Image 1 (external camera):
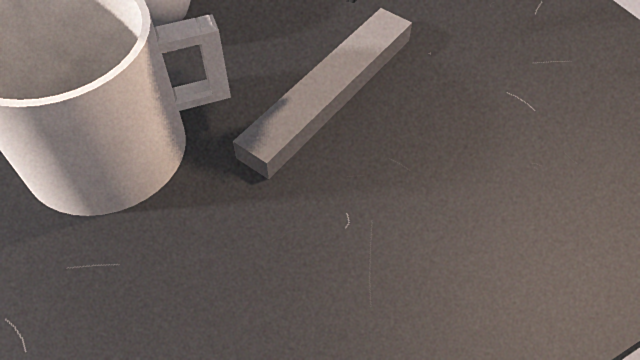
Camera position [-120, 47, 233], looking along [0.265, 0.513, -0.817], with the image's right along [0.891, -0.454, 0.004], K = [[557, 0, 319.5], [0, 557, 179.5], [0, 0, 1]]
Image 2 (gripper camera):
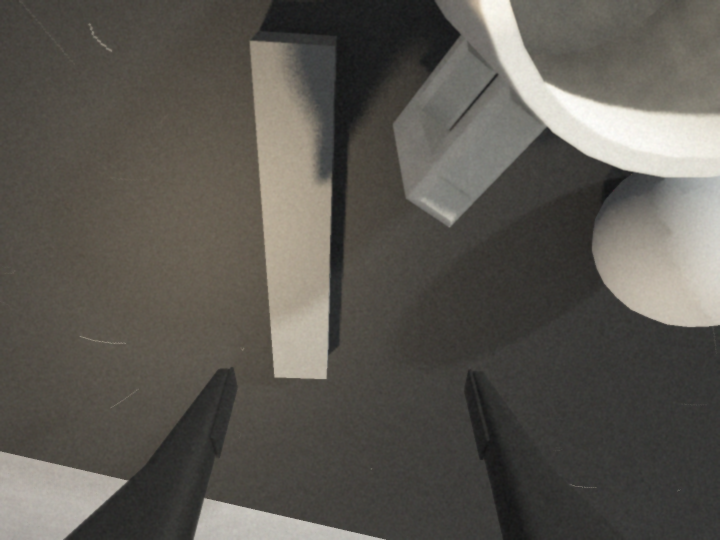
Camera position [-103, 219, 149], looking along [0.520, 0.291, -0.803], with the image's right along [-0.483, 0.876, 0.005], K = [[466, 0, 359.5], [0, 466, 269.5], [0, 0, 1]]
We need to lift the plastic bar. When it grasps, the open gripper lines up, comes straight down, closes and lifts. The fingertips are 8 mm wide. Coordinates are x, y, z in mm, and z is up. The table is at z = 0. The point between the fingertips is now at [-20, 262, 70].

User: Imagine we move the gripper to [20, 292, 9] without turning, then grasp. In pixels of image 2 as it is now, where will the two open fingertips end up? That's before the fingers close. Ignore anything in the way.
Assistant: [299, 343] and [438, 345]

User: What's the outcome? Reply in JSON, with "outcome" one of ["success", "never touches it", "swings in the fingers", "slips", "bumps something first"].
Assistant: {"outcome": "bumps something first"}

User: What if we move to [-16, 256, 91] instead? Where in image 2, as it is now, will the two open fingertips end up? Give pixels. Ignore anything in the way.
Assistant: [180, 453] and [447, 455]

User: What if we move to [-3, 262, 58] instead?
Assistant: [223, 380] and [423, 382]
